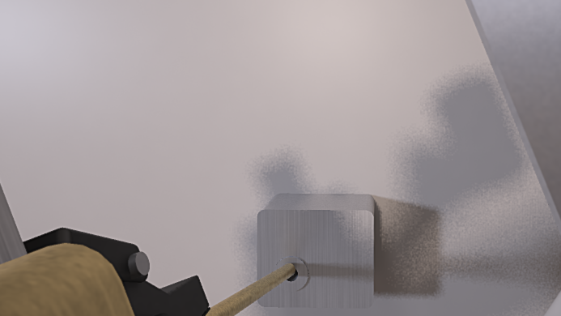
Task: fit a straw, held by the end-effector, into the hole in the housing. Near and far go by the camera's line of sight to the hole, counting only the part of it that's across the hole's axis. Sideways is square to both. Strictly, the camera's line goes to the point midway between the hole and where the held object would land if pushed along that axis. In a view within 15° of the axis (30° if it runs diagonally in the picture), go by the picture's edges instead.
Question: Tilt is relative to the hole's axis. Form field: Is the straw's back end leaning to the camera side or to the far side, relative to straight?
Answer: The back end leans 8° to the camera side.
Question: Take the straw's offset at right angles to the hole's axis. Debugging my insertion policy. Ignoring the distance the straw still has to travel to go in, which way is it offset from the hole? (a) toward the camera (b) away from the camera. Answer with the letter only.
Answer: a
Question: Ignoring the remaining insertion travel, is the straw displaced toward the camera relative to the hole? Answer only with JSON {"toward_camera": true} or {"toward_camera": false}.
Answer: {"toward_camera": true}
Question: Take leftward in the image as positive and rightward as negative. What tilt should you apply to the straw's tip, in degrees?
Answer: 10°
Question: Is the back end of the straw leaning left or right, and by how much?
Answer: Left, 10°
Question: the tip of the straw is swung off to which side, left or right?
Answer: right
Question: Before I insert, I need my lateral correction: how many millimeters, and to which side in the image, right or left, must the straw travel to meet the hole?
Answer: 1.6 mm, right
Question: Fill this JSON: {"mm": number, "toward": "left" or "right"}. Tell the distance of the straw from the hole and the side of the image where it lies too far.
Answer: {"mm": 1.6, "toward": "left"}
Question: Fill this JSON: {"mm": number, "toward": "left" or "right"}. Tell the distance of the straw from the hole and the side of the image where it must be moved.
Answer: {"mm": 1.6, "toward": "right"}
